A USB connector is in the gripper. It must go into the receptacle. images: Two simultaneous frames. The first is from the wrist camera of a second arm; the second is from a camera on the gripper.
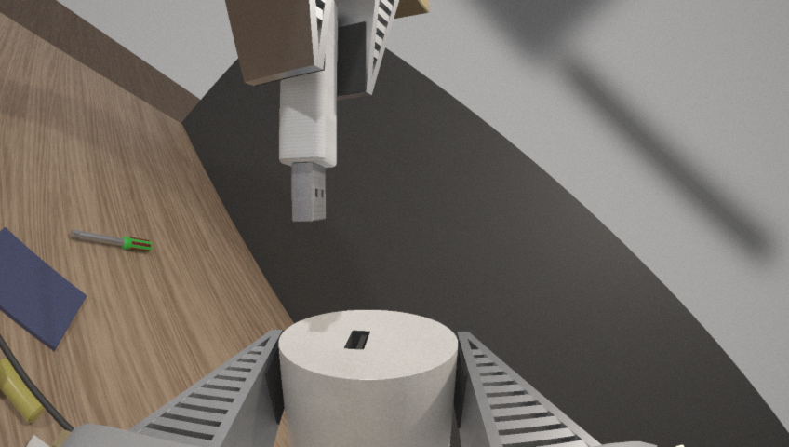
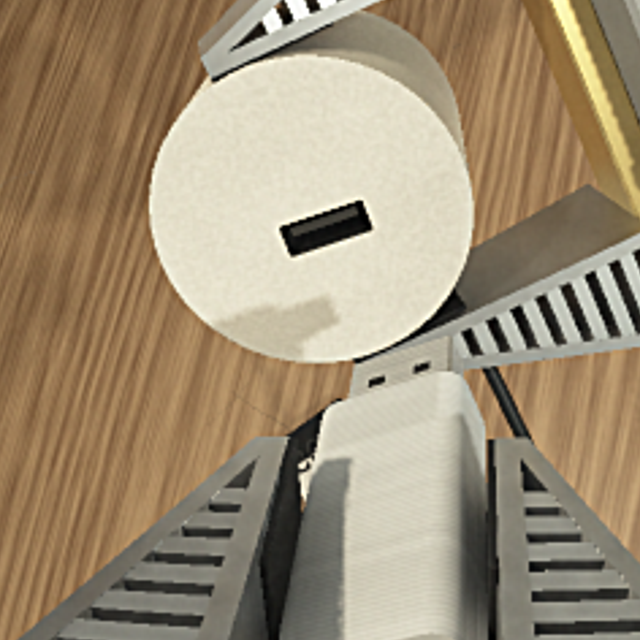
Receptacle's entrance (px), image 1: [357, 339]
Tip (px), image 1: [310, 220]
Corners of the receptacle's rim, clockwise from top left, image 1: [352, 330], [370, 331], [363, 349], [343, 348]
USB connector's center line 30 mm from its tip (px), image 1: [310, 84]
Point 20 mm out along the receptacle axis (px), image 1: [357, 260]
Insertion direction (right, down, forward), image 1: [-0.02, 0.99, 0.11]
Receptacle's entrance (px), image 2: [326, 228]
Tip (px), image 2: [408, 365]
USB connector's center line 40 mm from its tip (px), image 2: [388, 595]
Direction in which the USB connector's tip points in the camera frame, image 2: [0.02, -0.31, 0.95]
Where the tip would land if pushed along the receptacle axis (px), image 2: [408, 266]
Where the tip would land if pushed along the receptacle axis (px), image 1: [313, 350]
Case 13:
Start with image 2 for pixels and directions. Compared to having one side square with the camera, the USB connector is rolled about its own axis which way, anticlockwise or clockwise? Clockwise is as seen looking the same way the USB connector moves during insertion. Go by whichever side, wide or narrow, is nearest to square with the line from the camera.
Anticlockwise
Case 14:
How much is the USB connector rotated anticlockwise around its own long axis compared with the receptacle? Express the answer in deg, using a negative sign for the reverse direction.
1
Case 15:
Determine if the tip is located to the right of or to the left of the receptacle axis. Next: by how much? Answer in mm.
Right, 11.7 mm
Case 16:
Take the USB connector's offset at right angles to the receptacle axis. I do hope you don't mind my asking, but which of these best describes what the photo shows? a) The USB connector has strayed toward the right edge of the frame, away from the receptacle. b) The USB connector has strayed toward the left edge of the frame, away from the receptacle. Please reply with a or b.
a
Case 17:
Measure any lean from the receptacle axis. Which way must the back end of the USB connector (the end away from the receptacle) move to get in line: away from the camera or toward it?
Toward it
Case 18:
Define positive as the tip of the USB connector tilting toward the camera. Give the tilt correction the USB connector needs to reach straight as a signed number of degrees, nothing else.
-3
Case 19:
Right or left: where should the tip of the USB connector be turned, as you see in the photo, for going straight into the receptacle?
left
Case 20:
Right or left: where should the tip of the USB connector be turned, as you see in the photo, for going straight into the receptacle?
left
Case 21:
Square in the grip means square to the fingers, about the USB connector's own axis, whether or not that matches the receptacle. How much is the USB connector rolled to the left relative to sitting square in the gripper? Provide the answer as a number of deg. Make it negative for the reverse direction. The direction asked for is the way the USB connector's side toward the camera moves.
20
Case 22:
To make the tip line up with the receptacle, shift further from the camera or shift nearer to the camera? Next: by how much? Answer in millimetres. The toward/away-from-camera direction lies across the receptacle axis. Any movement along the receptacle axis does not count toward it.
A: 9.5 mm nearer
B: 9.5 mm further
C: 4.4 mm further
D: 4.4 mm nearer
D
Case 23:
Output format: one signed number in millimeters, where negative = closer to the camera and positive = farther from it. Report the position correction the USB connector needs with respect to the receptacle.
-4.4
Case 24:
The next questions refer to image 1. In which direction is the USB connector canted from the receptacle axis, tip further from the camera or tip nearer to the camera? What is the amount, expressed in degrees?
Nearer, 4°
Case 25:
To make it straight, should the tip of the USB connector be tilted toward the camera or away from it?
The tip should be tilted 4° away from the camera.
